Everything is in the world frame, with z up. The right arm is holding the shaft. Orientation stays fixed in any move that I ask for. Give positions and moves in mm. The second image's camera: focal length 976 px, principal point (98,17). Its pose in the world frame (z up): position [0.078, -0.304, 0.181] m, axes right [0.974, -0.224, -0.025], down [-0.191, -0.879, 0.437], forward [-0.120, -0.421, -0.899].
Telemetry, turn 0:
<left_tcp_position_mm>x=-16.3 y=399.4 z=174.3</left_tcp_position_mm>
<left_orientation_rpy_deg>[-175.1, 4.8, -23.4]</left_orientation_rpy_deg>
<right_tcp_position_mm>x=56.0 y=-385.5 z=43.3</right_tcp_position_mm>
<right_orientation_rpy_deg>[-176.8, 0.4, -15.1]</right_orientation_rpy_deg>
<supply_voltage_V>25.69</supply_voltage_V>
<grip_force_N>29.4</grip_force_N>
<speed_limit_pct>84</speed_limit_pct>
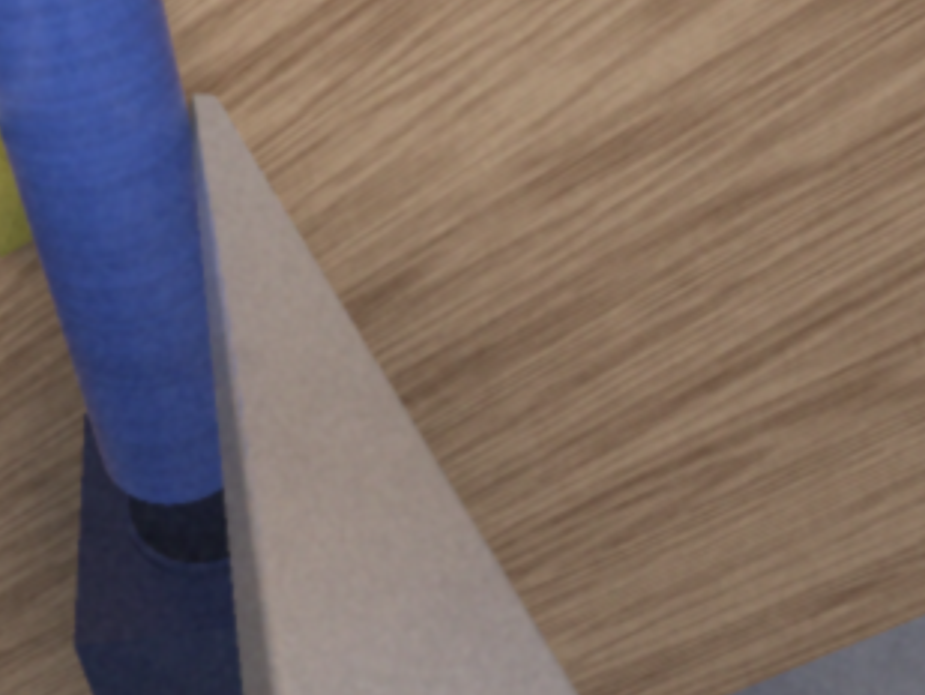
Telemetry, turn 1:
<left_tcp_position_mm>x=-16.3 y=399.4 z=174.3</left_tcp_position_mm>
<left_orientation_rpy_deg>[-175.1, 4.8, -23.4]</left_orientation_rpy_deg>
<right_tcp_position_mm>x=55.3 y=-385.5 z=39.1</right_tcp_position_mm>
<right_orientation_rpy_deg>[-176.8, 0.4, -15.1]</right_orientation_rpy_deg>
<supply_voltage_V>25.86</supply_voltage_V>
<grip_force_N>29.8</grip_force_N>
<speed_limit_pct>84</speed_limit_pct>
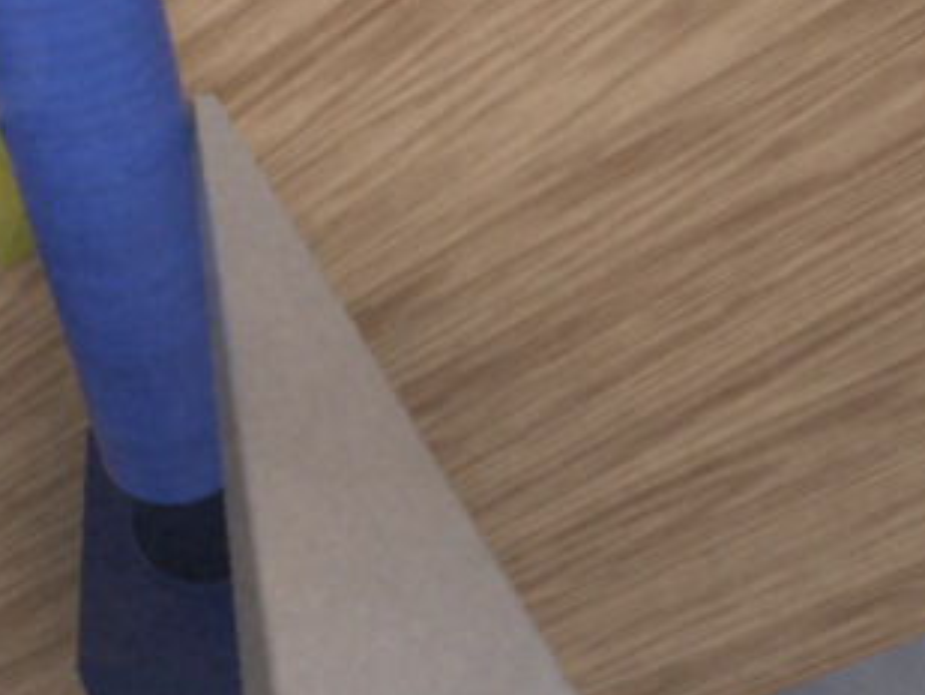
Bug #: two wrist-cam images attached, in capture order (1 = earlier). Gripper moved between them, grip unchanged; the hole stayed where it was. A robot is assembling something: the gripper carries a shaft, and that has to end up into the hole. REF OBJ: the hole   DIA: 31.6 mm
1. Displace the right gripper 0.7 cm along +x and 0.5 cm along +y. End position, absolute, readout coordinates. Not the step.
x=62.3 y=-380.5 z=39.1
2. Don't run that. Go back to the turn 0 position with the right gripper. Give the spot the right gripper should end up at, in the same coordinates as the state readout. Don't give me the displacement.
x=56.0 y=-385.5 z=43.3
